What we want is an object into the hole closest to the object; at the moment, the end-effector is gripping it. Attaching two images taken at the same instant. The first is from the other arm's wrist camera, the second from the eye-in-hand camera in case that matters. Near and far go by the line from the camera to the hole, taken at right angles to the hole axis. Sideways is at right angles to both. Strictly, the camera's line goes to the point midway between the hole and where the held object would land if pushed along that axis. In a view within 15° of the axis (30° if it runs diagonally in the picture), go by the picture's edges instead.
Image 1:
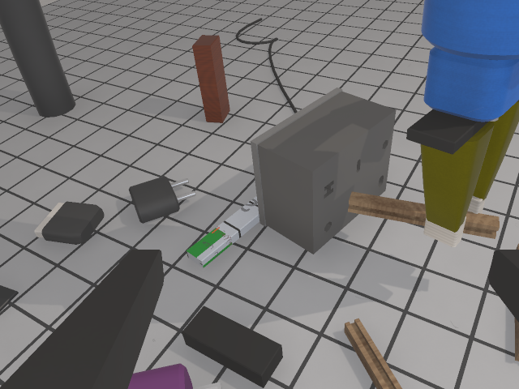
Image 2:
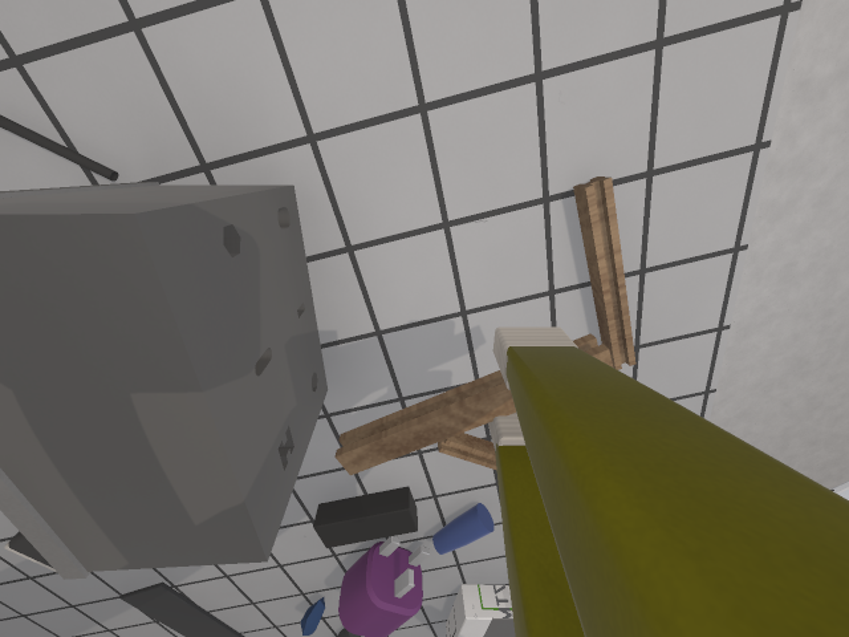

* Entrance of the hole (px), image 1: (328, 189)
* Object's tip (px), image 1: (349, 201)
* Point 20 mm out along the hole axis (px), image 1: (354, 202)
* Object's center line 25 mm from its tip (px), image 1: (391, 208)
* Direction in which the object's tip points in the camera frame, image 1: [-0.94, -0.18, 0.29]
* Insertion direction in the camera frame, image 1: [-0.71, -0.42, 0.56]
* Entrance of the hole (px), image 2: (286, 447)
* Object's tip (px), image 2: (345, 454)
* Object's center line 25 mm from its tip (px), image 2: (416, 426)
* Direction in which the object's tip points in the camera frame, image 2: [-0.91, 0.40, 0.13]
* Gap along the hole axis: 18.3 mm
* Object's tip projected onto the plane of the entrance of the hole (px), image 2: (286, 456)
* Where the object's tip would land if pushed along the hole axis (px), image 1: (326, 189)
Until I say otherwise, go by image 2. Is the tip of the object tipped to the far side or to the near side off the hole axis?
Far side
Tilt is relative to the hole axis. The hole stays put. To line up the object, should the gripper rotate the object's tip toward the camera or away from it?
Rotate the tip 18.2° toward the camera.
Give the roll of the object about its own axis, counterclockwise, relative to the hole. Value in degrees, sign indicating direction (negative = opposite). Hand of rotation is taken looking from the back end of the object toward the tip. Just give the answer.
-0.8
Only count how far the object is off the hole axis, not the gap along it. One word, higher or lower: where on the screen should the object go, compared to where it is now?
higher
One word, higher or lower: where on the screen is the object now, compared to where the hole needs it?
lower
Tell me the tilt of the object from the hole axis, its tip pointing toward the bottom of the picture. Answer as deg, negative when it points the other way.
16.7
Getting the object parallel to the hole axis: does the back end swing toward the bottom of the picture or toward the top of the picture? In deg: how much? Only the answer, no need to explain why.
16.7° down
